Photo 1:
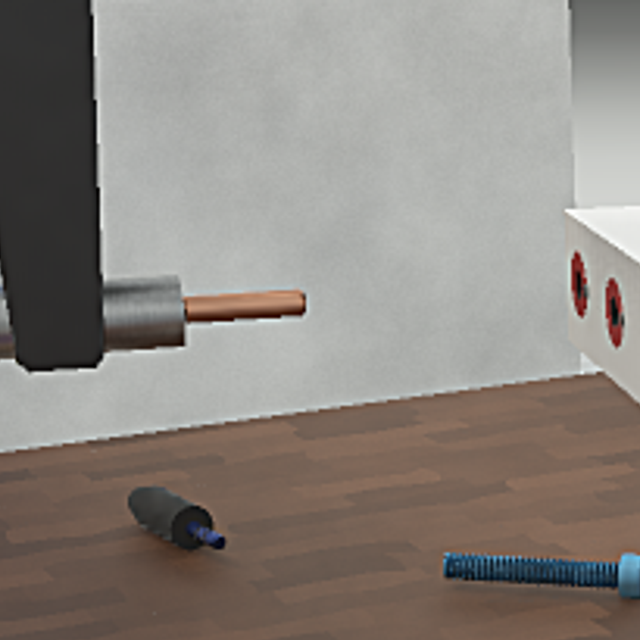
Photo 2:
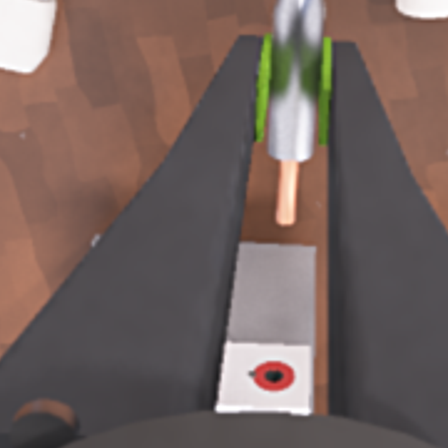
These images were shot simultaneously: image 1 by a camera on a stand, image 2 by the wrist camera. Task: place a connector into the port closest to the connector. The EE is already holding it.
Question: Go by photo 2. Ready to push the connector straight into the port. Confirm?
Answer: Yes. It's lined up and straight, so slide it straight in.
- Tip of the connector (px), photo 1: [305, 302]
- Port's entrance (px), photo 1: [579, 284]
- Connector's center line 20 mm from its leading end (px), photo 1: [167, 311]
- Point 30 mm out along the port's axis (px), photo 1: [384, 296]
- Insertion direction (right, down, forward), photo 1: [0.94, -0.12, 0.31]
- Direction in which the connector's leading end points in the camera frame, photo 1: [0.94, -0.12, 0.31]
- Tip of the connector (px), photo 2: [285, 221]
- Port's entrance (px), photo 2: [273, 375]
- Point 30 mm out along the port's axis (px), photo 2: [281, 267]
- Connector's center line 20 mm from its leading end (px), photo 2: [290, 140]
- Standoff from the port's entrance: 41.9 mm
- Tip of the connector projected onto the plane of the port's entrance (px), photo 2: [274, 375]
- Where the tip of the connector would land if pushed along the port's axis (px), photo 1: [578, 285]
